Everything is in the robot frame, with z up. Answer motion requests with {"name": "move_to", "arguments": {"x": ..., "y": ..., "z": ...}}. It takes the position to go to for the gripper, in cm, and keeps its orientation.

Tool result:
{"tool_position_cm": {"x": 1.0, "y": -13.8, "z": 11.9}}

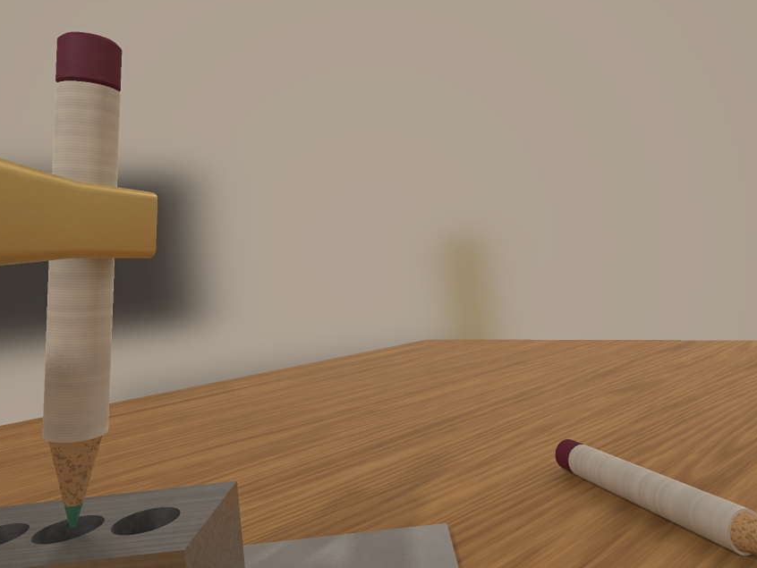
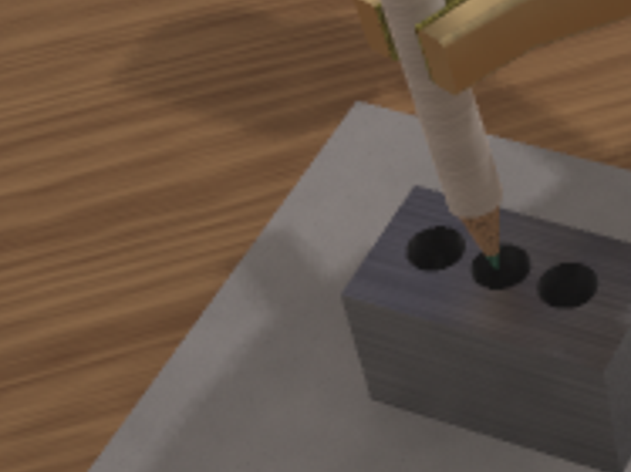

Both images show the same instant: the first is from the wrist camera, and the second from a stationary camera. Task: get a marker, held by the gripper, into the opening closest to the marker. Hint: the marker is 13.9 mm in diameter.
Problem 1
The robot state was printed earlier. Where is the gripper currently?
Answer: {"x": 1.0, "y": -13.8, "z": 11.9}
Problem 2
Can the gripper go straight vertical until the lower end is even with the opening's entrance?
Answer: {"name": "move_to", "arguments": {"x": 1.0, "y": -13.8, "z": 11.9}}
